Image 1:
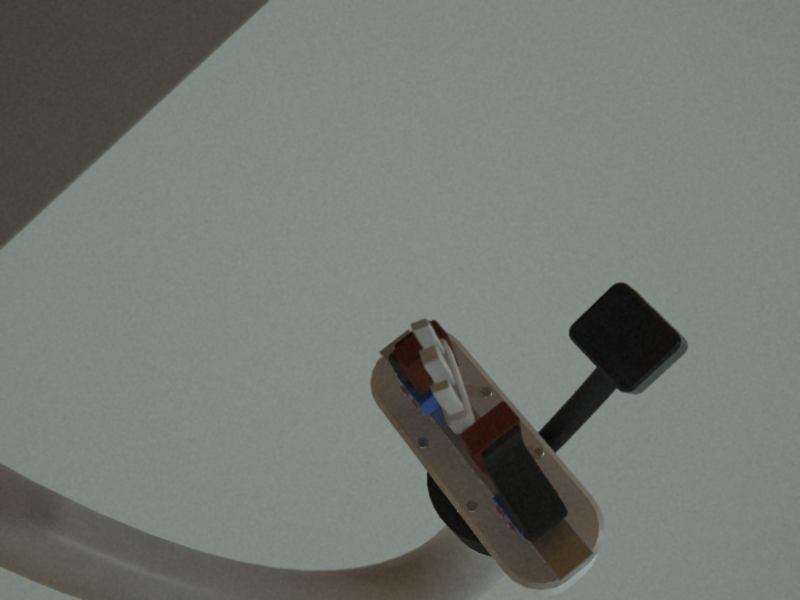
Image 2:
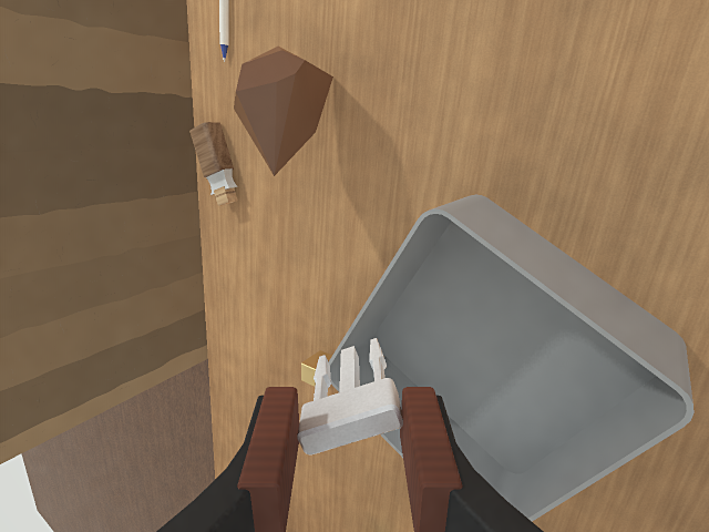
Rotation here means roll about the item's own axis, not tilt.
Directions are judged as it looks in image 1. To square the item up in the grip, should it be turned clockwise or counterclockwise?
counterclockwise
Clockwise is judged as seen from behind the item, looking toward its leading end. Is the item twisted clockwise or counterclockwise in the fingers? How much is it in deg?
counterclockwise, 20°
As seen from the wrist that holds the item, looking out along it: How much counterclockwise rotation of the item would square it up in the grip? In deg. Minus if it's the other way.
-20
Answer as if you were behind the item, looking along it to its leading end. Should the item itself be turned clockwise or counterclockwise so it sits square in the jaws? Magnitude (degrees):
clockwise, 20°
